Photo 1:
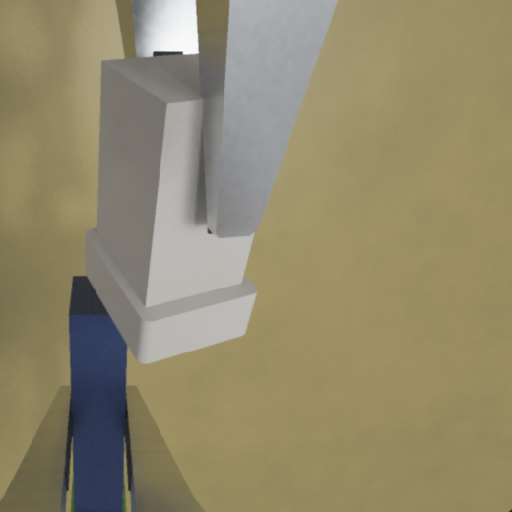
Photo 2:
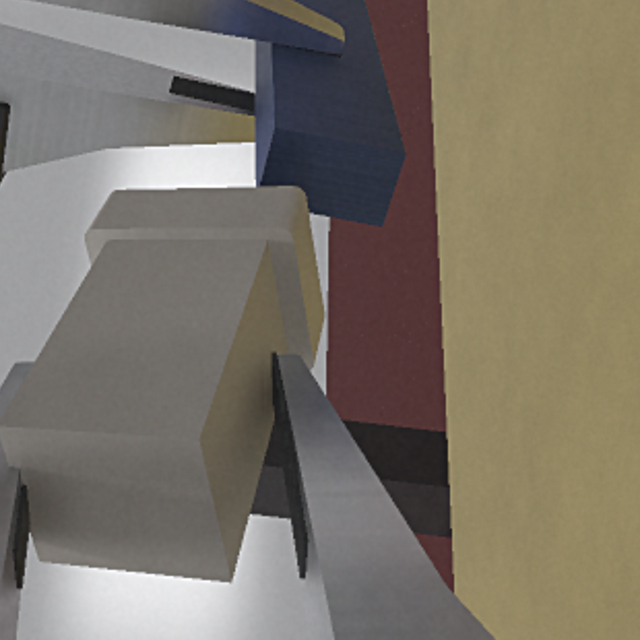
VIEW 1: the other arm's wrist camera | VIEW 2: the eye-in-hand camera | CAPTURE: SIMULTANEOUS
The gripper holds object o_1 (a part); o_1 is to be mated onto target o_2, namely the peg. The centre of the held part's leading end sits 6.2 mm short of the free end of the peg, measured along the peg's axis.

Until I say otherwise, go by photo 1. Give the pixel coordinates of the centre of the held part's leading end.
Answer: x=159, y=300
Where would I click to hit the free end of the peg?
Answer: x=98, y=293
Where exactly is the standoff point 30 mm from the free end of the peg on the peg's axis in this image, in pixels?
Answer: x=98, y=169
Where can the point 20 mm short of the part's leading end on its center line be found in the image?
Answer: x=170, y=217
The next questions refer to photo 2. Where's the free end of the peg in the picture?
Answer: x=329, y=178
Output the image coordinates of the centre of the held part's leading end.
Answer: x=216, y=255
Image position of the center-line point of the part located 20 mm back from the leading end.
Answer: x=179, y=346
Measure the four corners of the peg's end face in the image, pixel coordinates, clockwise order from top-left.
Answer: x=274, y=127, x=406, y=153, x=382, y=227, x=255, y=202
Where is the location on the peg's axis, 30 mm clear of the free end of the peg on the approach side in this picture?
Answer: x=347, y=315
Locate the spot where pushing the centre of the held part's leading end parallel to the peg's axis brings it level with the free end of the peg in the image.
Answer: x=218, y=230
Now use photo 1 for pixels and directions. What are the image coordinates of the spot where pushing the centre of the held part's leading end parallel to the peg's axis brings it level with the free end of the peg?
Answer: x=158, y=325
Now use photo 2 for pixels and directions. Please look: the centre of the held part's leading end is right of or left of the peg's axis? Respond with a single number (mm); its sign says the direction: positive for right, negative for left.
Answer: -16.7
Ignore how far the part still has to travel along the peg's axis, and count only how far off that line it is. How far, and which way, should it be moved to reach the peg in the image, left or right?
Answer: 16.7 mm right
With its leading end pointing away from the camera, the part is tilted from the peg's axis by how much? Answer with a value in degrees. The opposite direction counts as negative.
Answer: +2
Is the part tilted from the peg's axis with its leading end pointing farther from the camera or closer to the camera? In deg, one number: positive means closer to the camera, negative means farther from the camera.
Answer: -2
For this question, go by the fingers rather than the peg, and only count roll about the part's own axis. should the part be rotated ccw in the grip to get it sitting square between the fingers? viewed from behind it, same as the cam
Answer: no
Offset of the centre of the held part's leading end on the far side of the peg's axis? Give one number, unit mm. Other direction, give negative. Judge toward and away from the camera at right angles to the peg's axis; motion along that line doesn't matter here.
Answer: +8.8
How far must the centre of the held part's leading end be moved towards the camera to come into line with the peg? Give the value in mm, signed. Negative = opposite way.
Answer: +8.8
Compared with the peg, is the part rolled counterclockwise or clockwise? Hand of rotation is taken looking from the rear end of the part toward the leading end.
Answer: counterclockwise
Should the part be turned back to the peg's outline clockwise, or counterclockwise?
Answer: clockwise
